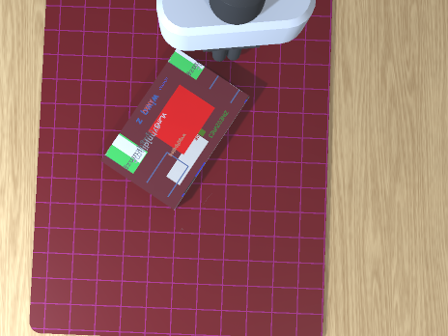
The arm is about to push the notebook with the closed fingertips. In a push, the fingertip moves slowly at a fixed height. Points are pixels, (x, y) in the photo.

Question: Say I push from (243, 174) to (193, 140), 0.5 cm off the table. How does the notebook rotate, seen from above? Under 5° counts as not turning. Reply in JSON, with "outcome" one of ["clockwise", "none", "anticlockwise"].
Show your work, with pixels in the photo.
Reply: In the photo, it goes mostly left.
The center of mass is at (175, 129).
The push's line passes through the center of mass.
Pushing left, through the center of mass, slides it with almost no turn.
Answer: {"outcome": "none"}
